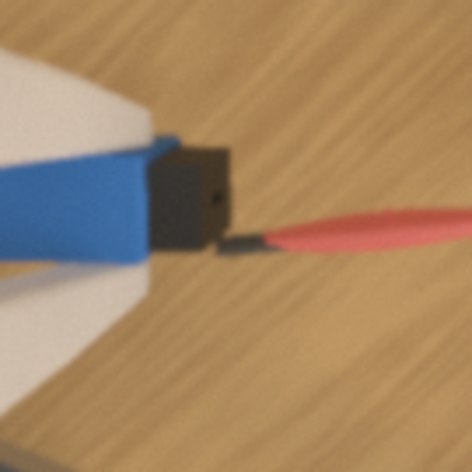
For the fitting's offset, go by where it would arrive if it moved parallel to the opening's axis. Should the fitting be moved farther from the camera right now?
Yes
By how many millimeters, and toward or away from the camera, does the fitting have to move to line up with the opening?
5.2 mm away from the camera.
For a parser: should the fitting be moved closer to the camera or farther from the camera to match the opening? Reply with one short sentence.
It should be moved farther from the camera.
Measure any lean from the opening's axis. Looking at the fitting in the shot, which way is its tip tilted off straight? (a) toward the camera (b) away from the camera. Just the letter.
a
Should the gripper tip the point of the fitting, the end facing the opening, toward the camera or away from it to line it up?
Away from it
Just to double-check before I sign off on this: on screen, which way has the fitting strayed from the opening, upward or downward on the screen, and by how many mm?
Downward, 6.9 mm
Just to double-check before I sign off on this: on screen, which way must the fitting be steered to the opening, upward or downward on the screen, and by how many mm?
Upward, 6.9 mm
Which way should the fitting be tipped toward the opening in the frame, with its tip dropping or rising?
rising
